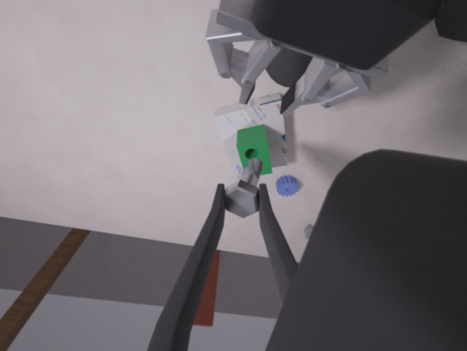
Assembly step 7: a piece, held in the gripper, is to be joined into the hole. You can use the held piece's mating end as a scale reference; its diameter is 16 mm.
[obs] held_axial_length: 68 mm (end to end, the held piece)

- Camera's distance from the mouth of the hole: 23.2 cm
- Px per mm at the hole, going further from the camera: 0.7
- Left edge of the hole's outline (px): (244, 154)
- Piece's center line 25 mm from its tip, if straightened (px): (256, 181)
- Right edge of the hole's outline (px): (257, 153)
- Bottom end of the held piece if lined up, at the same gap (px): (252, 176)
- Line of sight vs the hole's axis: 35 degrees
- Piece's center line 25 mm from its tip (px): (250, 176)
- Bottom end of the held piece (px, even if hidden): (255, 164)
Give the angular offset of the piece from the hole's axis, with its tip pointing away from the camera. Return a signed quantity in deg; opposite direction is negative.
14
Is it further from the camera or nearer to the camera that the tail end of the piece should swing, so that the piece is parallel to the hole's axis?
Further
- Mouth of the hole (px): (251, 154)
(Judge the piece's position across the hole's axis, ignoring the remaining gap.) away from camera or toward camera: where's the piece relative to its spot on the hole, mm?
toward camera, 16.1 mm
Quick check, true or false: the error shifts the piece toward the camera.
True
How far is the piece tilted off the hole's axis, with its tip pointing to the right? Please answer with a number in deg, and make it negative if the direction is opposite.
12
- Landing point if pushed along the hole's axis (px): (253, 142)
